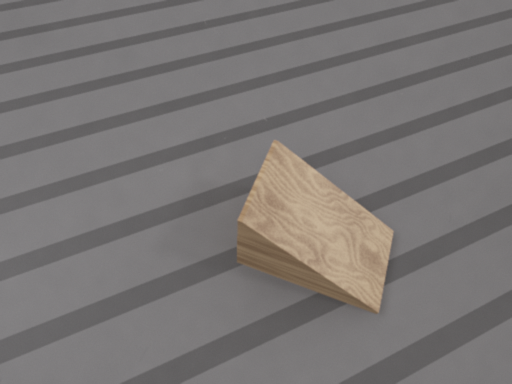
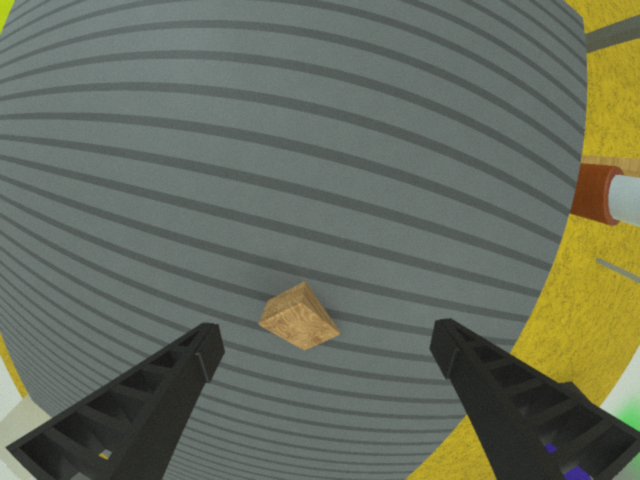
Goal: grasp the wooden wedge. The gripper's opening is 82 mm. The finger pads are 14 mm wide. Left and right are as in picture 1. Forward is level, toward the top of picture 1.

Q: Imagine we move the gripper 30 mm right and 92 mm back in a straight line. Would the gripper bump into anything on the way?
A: No.
